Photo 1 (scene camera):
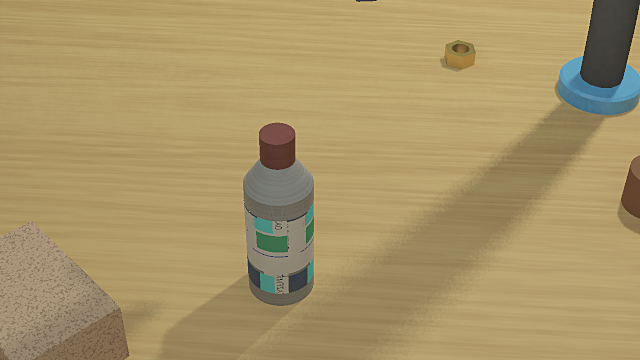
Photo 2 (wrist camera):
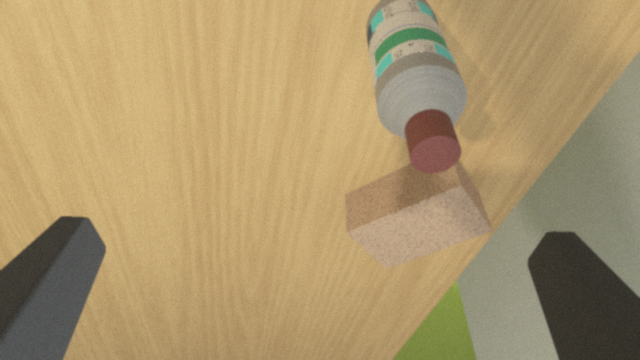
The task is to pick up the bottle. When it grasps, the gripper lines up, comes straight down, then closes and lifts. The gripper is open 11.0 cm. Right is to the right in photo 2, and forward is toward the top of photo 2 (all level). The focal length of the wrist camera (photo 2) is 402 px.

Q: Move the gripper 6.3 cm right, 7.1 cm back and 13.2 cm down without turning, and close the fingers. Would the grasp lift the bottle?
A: Yes.

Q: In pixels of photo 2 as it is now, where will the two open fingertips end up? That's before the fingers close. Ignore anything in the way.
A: [336, 131] and [517, 137]

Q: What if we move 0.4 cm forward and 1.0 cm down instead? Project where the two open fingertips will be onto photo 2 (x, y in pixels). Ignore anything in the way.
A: [106, 192] and [529, 206]

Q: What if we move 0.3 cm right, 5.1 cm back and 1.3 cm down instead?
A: [176, 289] and [479, 298]
